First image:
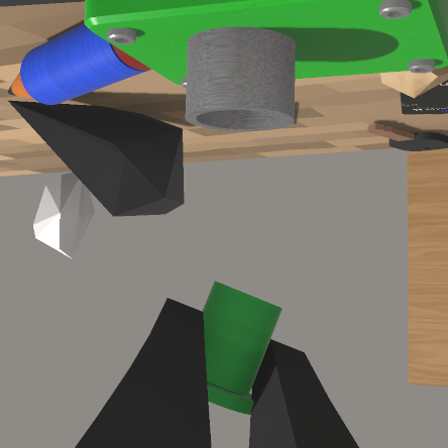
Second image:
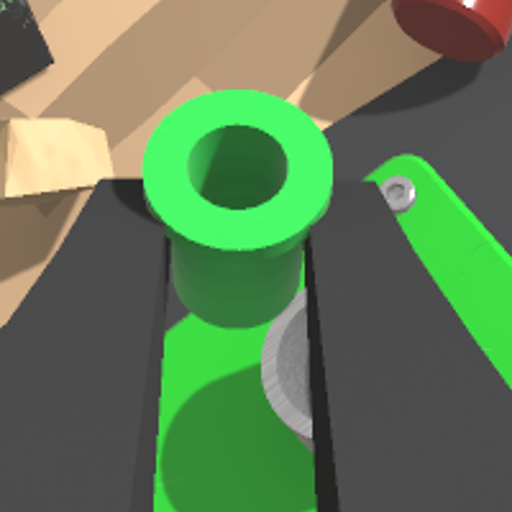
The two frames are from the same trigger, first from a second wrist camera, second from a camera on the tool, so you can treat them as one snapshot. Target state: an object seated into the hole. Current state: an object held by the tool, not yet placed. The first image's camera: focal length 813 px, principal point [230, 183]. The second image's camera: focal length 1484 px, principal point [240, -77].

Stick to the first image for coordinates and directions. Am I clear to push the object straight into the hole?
No. Tilt the object's back end 21° right, pivoting on its leading end. Shift the object 2 mm left and 3 mm to the far side. Then guide it straight in.
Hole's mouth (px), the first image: [239, 120]
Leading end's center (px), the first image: [248, 294]
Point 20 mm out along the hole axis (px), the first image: [236, 241]
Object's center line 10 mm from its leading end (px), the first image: [224, 354]
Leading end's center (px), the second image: [236, 270]
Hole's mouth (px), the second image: [341, 355]
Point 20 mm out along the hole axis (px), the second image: [281, 276]
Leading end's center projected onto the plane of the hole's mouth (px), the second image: [329, 384]
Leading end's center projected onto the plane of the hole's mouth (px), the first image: [252, 116]
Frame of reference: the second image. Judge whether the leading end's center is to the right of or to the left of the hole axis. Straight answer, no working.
Left
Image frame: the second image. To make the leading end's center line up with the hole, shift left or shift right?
Right
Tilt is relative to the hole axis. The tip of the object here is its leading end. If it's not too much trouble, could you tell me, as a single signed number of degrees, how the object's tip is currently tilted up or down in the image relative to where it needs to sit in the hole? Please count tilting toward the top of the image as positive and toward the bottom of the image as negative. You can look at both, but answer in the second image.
-5°
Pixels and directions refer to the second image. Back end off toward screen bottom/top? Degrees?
Toward screen top, 5°
